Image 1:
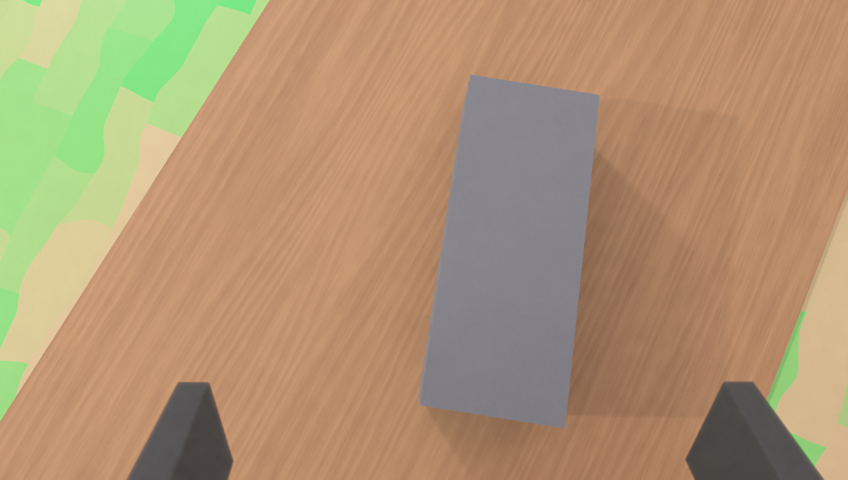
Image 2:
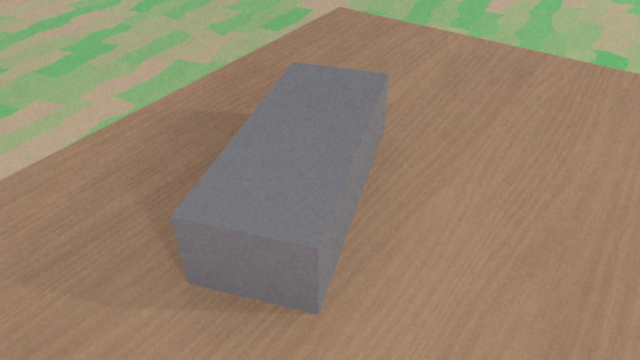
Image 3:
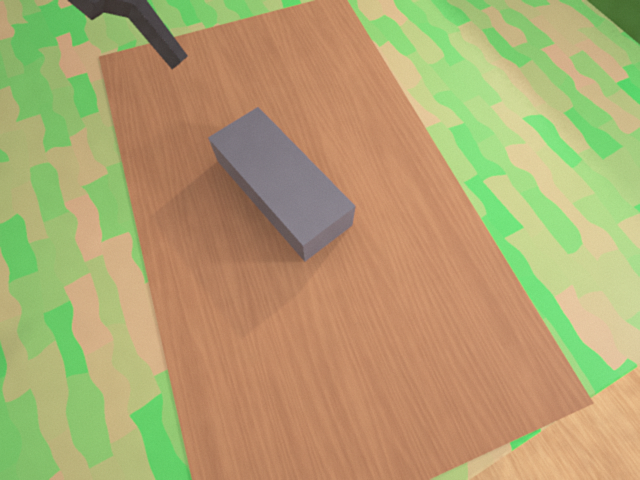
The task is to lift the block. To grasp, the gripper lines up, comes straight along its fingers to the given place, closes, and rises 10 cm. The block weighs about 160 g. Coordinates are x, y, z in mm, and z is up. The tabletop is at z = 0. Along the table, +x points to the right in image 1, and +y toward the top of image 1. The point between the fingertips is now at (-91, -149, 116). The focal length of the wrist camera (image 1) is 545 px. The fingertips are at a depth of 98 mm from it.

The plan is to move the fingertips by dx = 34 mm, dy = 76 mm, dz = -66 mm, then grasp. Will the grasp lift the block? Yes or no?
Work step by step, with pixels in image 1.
Open fingertips: (413, 147) and (678, 149)
Their height above the table: 50 mm
Way in: clear.
Between the pads: nothing. They close 14 mm short of it.
Answer: No

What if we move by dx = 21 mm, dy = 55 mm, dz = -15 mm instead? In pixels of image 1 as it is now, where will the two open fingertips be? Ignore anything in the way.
(354, 159) and (734, 162)
